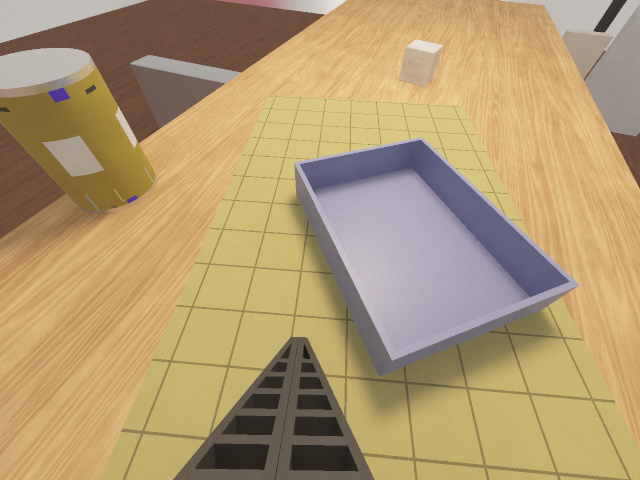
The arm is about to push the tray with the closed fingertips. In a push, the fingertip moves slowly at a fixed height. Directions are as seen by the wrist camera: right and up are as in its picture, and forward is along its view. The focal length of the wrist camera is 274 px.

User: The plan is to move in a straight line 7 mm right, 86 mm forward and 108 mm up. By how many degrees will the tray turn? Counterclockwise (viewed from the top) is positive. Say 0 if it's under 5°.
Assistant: -9

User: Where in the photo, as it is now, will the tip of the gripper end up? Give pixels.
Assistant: (314, 187)

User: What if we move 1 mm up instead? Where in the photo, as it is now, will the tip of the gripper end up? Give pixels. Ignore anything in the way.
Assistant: (298, 342)

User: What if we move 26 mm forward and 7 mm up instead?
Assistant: (301, 317)
